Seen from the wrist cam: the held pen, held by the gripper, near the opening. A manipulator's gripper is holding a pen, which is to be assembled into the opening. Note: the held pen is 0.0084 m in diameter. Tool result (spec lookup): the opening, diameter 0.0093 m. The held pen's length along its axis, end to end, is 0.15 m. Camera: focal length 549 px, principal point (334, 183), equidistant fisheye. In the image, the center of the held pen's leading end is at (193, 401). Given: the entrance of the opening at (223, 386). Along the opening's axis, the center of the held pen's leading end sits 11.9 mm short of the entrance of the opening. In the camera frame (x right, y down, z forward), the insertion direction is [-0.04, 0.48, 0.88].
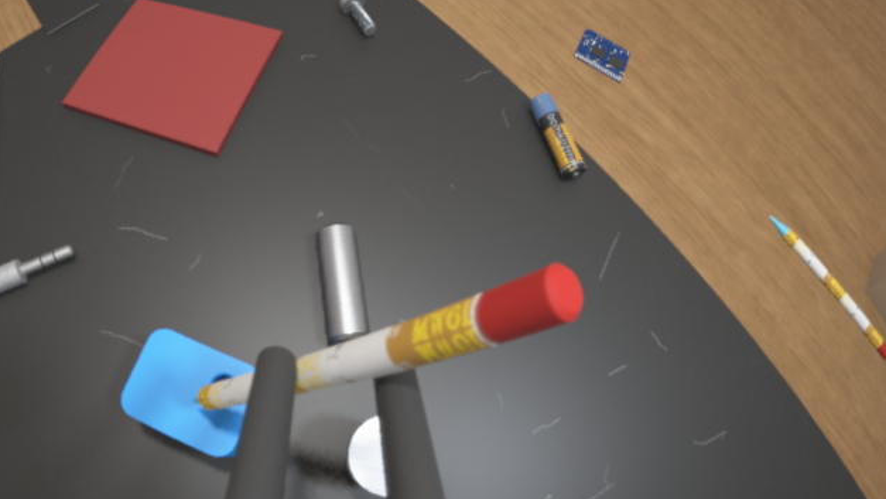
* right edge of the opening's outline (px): (235, 387)
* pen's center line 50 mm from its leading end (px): (252, 387)
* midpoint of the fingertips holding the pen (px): (334, 364)
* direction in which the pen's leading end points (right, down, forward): [-0.54, 0.41, 0.73]
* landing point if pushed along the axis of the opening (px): (200, 404)

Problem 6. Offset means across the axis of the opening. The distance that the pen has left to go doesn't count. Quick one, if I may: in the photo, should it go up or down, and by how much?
Up, 7.4 mm

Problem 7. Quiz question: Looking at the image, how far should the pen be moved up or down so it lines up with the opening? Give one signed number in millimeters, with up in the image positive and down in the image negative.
+7.4 mm

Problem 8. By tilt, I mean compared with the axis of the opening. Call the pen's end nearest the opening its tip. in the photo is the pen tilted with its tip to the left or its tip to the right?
left

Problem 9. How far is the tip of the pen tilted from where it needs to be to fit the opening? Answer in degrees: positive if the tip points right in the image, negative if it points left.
-30°
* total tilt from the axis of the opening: 30°
